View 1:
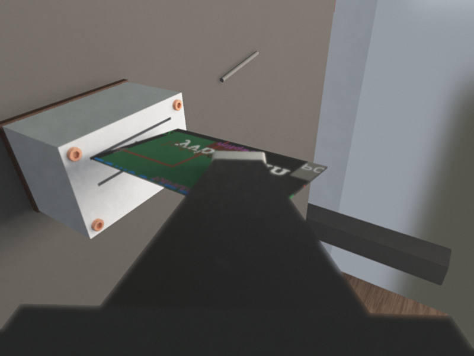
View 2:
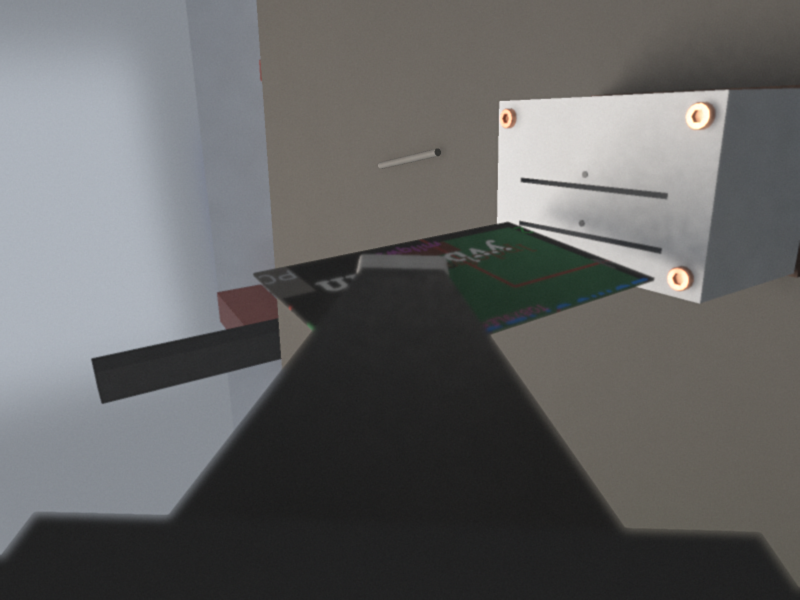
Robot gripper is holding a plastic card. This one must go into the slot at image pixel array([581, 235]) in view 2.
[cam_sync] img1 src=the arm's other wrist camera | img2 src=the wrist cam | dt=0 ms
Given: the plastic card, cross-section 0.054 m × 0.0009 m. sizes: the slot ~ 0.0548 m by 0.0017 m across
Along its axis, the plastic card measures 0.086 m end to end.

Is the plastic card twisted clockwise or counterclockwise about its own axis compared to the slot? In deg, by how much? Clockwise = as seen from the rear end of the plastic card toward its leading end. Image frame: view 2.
clockwise, 8 degrees
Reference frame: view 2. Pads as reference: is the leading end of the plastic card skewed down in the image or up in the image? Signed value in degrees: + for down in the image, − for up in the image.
0
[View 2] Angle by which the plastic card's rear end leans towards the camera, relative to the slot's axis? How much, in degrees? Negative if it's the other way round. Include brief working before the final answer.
If it were straight, the plastic card would be seen about 44° from end-on
It's seen about 42° from end-on
Its rear end leans 44 - 42 = 2° closer to the camera, so its leading end points farther from the camera
=> 2
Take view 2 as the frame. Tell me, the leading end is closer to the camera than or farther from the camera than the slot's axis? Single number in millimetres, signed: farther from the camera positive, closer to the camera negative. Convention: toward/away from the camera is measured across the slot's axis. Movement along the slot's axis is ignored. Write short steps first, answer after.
View 2: leading end at [572, 247], slot at [581, 235]
View 1: leading end at [139, 141], slot at [134, 136]
Let g be the gap along the axis, d the offset away from view 2's camera, and s the offset downward in view 2
s ≈ 3.1 mm
In view 2 it looks 2.9 mm out along the axis: 0.68 g + 0.74 d - 0.01 s = 2.9
In view 1 it looks 1.9 mm across the axis (down is positive): -0.81 d - 0.59 s = 1.9
Solving: g = 9.3 mm, d = -4.6 mm
=> -4.6
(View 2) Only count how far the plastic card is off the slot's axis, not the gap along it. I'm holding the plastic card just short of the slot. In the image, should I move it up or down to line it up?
up
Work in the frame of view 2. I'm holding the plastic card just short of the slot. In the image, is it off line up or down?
down
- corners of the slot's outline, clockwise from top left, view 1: [90, 156], [169, 117], [170, 119], [91, 160]
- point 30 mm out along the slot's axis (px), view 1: [178, 149]
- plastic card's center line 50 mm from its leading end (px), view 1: [220, 166]
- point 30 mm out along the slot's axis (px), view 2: [506, 249]
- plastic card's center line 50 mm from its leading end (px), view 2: [433, 282]
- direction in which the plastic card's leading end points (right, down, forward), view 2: [0.84, -0.22, 0.50]
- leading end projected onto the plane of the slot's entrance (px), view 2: [595, 242]
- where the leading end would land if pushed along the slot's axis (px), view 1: [126, 137]
